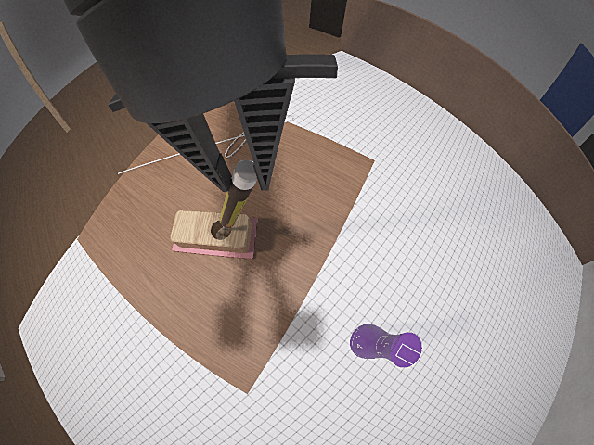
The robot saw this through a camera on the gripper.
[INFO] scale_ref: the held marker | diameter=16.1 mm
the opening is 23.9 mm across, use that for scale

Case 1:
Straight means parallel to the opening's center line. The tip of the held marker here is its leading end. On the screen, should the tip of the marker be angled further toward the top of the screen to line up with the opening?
No
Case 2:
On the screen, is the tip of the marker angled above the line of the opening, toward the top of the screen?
Yes
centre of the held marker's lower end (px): [224, 228]
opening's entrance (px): [221, 229]
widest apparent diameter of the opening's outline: 21 px
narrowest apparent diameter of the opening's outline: 19 px
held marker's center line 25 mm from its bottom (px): [227, 221]
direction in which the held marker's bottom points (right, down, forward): [-0.40, 0.31, 0.86]
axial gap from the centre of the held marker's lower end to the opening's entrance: 5 mm
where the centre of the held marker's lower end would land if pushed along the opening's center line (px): [225, 229]
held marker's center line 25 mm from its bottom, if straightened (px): [218, 218]
